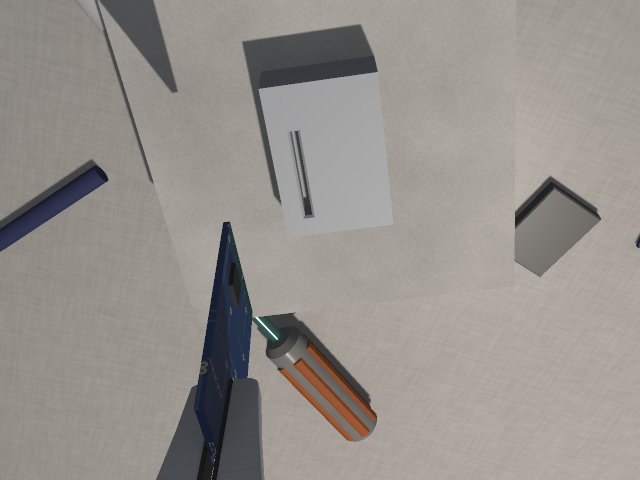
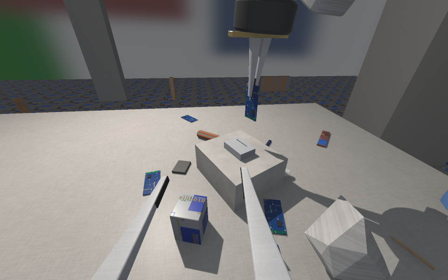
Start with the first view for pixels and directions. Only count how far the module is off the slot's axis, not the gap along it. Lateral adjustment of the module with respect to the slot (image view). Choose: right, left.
Right

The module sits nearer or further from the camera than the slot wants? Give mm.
Further, 3.6 mm.

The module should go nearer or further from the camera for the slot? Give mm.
Nearer, 3.6 mm.
